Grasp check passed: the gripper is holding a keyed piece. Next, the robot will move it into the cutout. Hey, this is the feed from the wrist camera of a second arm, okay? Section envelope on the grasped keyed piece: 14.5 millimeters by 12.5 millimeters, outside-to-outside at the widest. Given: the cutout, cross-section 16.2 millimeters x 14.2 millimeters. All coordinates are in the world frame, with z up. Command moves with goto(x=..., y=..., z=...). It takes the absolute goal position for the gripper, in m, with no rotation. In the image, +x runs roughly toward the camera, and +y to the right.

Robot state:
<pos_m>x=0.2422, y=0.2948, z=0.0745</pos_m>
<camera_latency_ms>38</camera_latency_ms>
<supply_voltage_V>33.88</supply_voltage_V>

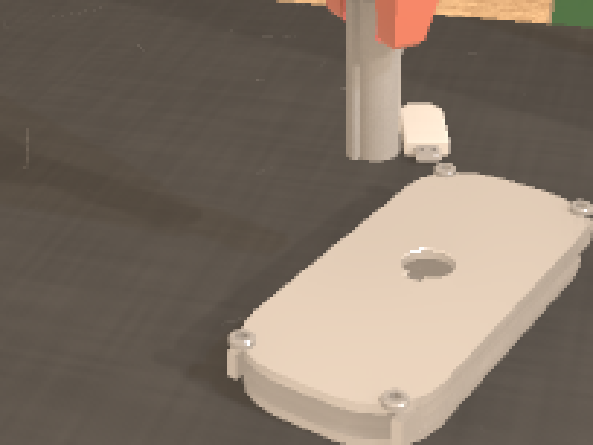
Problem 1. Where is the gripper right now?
x=0.2422, y=0.2948, z=0.0745
